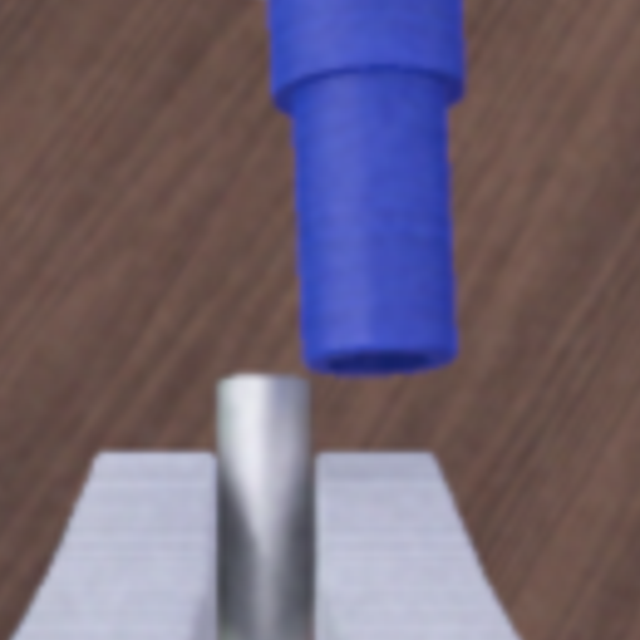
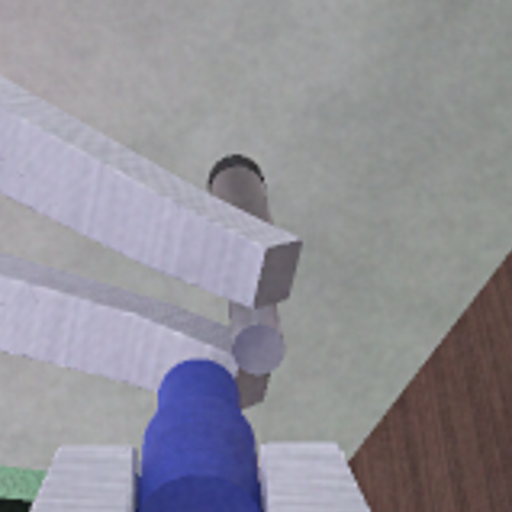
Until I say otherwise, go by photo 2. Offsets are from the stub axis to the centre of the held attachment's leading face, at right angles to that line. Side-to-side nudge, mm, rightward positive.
8.9 mm
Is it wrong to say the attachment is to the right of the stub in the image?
Yes
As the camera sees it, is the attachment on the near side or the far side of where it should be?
the far side
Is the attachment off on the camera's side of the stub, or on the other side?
the other side
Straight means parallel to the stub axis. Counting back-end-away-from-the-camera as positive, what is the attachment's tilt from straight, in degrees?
-2 degrees
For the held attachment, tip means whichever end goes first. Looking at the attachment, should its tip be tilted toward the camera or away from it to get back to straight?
toward
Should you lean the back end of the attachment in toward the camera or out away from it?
away
